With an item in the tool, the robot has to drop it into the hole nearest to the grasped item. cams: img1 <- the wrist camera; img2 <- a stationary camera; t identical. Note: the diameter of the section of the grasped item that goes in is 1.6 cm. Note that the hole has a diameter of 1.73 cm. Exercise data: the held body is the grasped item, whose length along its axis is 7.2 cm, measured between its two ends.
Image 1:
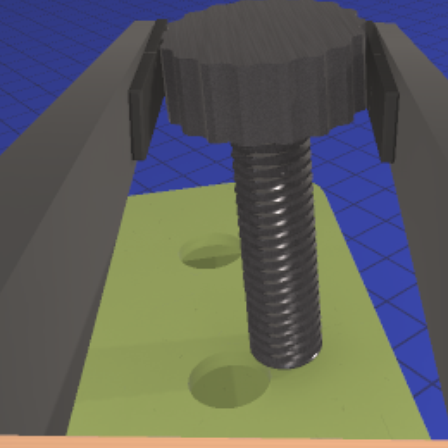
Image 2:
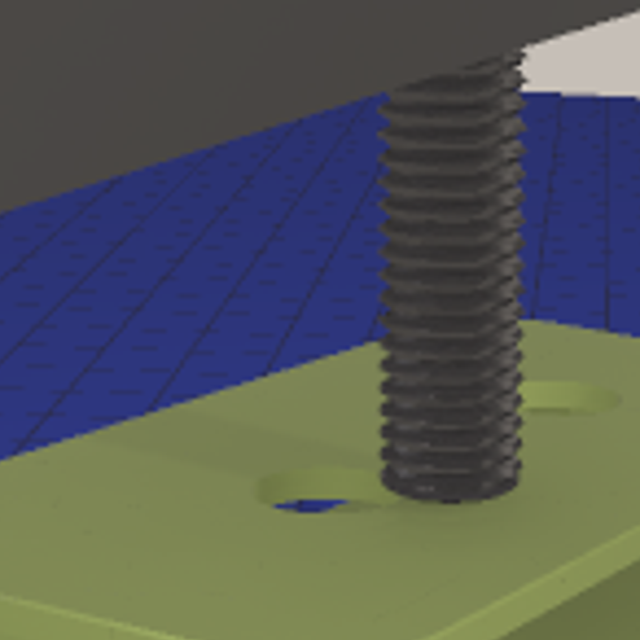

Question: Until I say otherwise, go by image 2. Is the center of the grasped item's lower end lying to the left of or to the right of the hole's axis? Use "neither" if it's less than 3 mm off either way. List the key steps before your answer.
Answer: Tip at (450, 482), hole at (328, 489)
Gap along the axis ≈ 2.0 mm
Pushed straight in, it lands at (450, 499)
Its miss has a component of 122.2 px right
Scale that way ≈ 9.11 px/mm
Offset = 122.2 / 9.11 = 13.4 mm
=> right

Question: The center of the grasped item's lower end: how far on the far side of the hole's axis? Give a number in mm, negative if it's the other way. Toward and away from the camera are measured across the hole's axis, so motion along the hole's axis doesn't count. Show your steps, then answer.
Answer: Image 2: tip at (450, 482), hole at (328, 489)
Image 1: tip at (286, 345), hole at (229, 378)
Let g be the gap along the axis, d the offset away from image 2's camera, and s the offset to the right in image 2
s ≈ 13.4 mm
In image 2 it looks 0.8 mm out along the axis: 0.95 g + 0.3 d - 0.01 s = 0.8
In image 1 it looks 12.8 mm across the axis (right is positive): -0.59 d + 0.81 s = 12.8
Solving: g = 2.0 mm, d = -3.3 mm
=> -3.3

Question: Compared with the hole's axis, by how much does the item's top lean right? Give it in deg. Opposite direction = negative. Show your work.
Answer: Tip at (450, 482)
30 mm back along its center line: (452, 220)
If it were straight, that would be at (456, 219)
The difference has a component of 4.0 px left
At about 9.38 px/mm, that's 4.0 / 9.38 = 0.4 mm
Its top leans asin(0.4 / 30) = 1° that way, so its tip points right
=> -1

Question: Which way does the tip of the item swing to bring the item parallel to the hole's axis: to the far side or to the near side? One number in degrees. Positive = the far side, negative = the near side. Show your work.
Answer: If it were straight, the item would be seen about 73° from end-on
It's seen about 72° from end-on
Its top leans 73 - 72 = 1° to the near side, so its tip points to the far side
=> -1
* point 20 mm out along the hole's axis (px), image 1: (220, 296)
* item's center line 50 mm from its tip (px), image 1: (269, 135)
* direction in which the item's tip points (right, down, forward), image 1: [0.07, 0.94, 0.35]
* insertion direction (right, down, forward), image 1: [0.07, 0.94, 0.33]
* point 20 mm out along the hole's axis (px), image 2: (329, 317)
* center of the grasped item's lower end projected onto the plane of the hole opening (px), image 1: (287, 353)

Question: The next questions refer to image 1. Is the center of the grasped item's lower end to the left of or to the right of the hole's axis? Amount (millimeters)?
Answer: right, 12.5 mm
